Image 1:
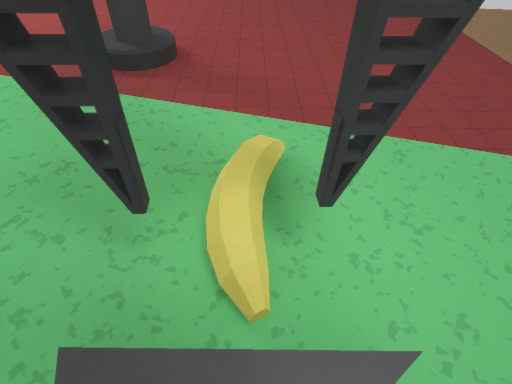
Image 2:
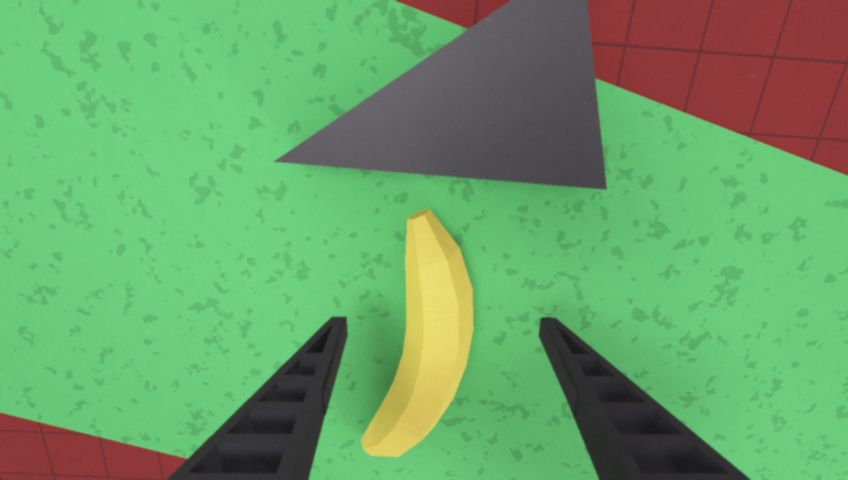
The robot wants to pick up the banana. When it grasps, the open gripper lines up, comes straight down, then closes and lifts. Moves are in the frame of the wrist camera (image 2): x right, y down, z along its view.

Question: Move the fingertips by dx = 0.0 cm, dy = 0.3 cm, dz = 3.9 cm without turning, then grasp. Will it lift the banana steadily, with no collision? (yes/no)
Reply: yes

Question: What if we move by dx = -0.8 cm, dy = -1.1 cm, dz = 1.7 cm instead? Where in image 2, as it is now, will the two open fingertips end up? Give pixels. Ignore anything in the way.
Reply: (335, 290) and (509, 291)

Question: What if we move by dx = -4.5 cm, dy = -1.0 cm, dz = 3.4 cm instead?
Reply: (259, 288) and (419, 289)

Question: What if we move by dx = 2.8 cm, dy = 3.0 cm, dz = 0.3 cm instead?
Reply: (423, 402) and (611, 402)
